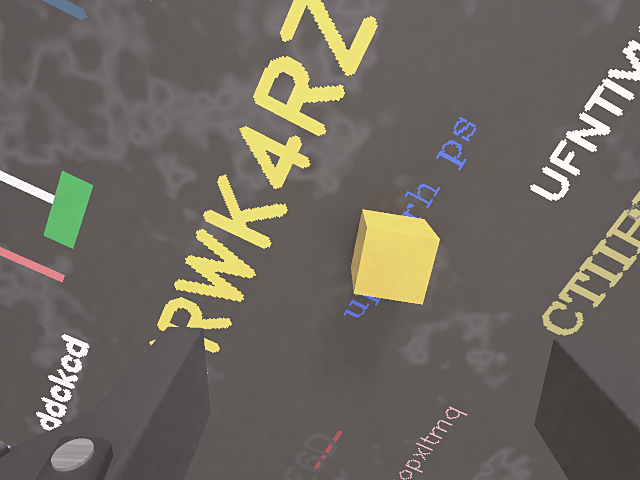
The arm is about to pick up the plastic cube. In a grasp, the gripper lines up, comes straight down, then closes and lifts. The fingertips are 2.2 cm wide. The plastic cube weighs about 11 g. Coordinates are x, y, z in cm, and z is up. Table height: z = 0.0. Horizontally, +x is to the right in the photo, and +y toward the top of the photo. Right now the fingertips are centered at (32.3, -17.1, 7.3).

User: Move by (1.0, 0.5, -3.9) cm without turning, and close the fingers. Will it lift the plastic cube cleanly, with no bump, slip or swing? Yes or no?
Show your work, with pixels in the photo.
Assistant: Open fingertips: (274, 280) and (515, 287)
Their height above the table: 3.4 cm
Way in: clear.
Between the pads: nothing. They close 1.1 cm short of it.
Answer: No
